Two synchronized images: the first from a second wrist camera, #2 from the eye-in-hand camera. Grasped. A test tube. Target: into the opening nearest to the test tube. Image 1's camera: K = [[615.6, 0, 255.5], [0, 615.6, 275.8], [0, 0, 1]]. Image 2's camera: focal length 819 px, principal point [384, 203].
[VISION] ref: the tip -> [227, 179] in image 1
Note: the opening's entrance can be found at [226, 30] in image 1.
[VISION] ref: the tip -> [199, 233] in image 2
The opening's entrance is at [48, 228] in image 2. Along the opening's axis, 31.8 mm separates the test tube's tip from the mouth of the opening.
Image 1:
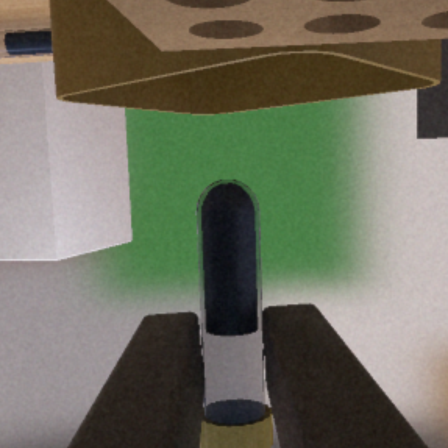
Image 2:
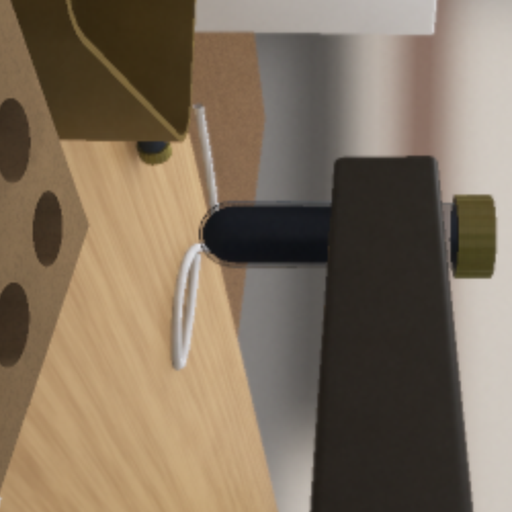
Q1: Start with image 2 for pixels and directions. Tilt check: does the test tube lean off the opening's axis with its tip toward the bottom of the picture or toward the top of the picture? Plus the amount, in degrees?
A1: 0°
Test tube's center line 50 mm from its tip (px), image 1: [234, 394]
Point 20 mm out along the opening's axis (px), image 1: [229, 125]
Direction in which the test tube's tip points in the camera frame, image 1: [-0.03, -0.99, -0.15]
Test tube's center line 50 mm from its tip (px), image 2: [434, 235]
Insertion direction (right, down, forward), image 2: [-1.00, -0.01, -0.02]
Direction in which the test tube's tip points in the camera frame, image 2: [-1.00, -0.01, -0.02]
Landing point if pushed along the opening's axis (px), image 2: [49, 232]
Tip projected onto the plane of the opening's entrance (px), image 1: [222, 30]
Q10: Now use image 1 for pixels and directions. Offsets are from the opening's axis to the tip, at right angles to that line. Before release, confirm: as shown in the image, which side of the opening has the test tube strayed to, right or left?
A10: Left
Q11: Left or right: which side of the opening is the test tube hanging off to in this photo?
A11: left
